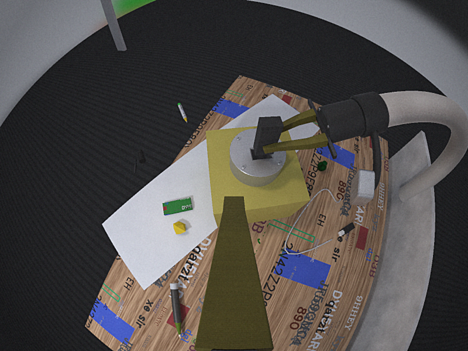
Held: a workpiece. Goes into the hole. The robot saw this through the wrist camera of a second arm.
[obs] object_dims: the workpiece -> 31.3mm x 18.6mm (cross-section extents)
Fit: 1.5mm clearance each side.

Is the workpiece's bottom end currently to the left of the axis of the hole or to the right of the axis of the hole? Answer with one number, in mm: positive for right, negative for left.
1.2
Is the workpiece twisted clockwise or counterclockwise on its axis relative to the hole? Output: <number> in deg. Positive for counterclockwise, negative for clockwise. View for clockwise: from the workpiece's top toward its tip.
0
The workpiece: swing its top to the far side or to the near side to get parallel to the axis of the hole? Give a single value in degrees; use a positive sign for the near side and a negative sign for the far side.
0
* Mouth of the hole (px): [261, 152]
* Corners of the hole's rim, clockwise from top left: [250, 148], [269, 146], [272, 157], [253, 159]
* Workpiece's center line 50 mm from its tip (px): [268, 132]
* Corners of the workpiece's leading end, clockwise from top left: [253, 146], [270, 145], [272, 154], [255, 155]
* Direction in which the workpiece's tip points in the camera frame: [-0.03, 0.43, 0.90]
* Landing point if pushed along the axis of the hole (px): [262, 152]
